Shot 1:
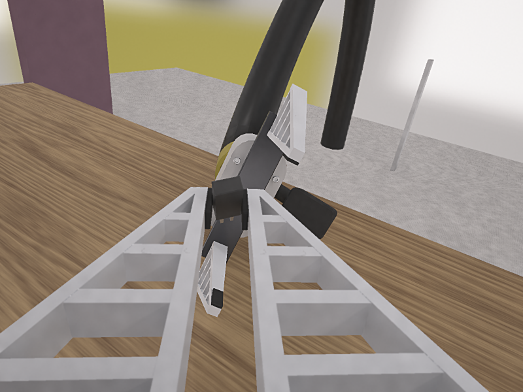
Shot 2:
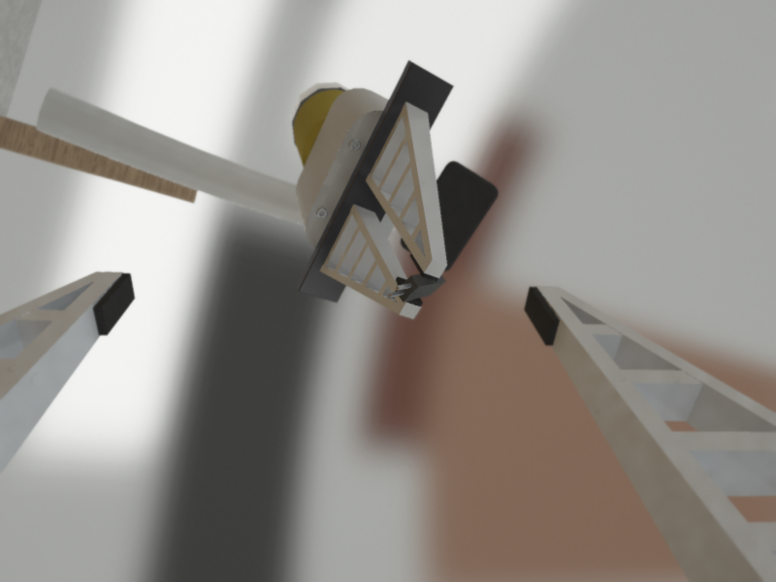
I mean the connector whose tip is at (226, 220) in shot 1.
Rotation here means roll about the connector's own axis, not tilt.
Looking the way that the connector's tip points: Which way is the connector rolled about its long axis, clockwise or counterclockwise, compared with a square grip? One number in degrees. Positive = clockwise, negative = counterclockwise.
-15
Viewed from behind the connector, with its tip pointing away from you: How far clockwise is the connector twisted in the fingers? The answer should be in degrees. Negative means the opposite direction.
-15
